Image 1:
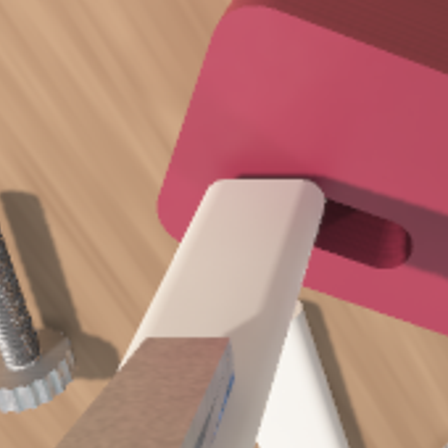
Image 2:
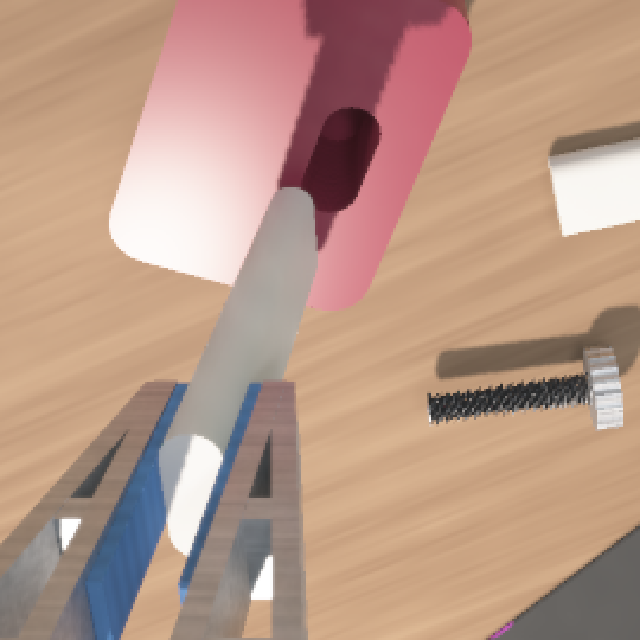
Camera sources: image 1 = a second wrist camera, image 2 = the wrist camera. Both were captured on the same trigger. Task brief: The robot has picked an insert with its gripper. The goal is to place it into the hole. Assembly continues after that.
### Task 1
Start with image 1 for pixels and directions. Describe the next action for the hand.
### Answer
Tilt the insert's tail end 6° away from the viewer, pivoting on its tip. Twist it 23° clockwise, as seen from its tail end. Shift the insert 15.1 mm to the right and 4.3 mm away from the viewer. Then push it straight in.
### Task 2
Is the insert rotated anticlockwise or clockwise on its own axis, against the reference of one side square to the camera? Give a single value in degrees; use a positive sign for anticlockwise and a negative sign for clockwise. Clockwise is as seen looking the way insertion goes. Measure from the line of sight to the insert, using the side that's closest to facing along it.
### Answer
23
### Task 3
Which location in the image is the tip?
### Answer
[265, 200]
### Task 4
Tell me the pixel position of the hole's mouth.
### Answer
[349, 233]
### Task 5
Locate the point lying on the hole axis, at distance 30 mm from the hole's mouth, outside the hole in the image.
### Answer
[316, 357]
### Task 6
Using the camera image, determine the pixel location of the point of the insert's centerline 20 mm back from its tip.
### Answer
[238, 268]
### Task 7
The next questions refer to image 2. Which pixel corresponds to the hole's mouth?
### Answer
[340, 161]
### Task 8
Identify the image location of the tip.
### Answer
[294, 234]
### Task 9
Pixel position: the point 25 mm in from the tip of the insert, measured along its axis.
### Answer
[264, 313]
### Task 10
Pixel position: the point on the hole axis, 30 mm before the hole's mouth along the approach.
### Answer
[331, 252]
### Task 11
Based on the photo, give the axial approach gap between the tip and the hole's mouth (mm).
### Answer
3.7
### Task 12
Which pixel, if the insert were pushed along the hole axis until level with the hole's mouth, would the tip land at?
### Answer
[296, 224]
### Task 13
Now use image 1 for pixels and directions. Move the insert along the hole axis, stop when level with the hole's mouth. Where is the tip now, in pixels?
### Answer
[270, 187]
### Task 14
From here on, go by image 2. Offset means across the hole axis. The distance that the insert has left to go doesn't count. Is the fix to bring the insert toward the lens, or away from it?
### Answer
Toward the lens, 14.2 mm.
